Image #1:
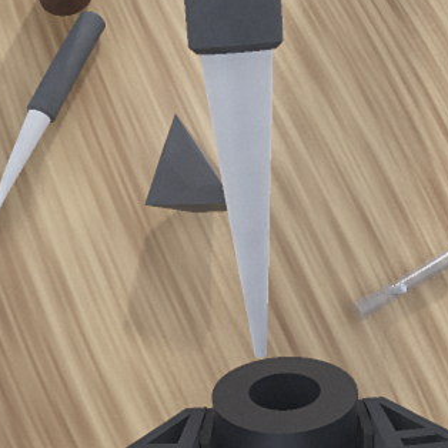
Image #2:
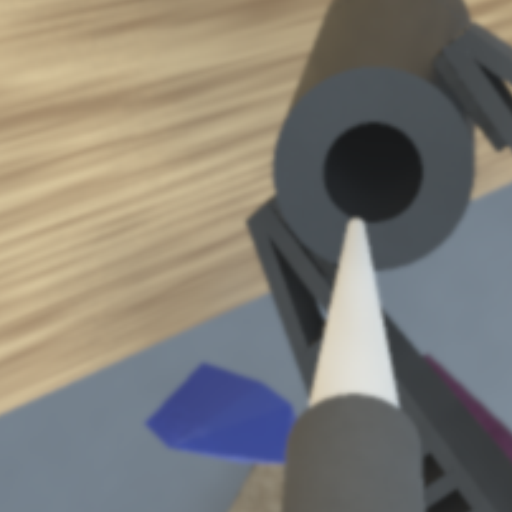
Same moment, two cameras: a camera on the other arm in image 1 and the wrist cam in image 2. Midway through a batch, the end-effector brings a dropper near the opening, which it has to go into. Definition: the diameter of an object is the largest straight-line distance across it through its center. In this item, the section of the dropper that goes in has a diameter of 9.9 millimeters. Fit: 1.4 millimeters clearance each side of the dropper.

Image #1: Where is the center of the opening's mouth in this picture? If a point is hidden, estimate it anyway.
(284, 390)
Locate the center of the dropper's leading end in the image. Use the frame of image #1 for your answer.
(260, 354)
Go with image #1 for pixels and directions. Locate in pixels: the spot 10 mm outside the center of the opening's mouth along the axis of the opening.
(282, 340)
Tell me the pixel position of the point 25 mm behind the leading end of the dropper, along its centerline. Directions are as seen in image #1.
(248, 211)
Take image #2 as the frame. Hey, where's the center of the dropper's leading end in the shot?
(356, 226)
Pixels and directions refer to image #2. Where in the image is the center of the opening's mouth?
(372, 173)
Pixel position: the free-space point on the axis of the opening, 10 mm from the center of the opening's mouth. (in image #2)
(368, 199)
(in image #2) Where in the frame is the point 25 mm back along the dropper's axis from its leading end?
(354, 326)
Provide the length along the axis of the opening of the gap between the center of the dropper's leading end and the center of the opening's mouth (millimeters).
8.6
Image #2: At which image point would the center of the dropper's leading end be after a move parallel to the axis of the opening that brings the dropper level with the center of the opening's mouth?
(360, 203)
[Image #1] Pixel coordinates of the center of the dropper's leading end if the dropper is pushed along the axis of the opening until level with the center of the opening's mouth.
(263, 397)
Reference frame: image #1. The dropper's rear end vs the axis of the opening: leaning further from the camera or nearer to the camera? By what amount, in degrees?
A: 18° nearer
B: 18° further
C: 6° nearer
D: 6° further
C
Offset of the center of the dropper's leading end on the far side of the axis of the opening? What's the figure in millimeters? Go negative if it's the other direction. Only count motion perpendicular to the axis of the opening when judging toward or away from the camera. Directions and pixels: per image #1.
-1.9
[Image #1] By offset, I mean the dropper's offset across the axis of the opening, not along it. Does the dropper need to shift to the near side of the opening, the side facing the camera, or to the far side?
far
